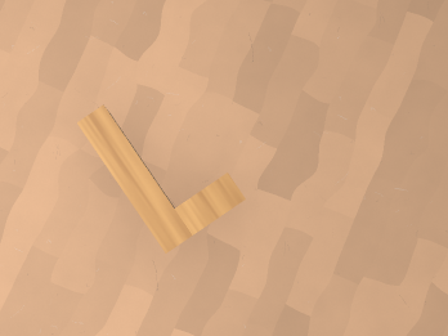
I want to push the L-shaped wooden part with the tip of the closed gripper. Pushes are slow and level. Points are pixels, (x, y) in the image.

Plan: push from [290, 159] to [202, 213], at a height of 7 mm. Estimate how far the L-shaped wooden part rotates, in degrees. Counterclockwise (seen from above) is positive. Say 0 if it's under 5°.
-20

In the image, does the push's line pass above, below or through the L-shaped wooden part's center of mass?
Below it

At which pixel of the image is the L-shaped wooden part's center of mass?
[158, 187]

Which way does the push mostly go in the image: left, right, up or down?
left
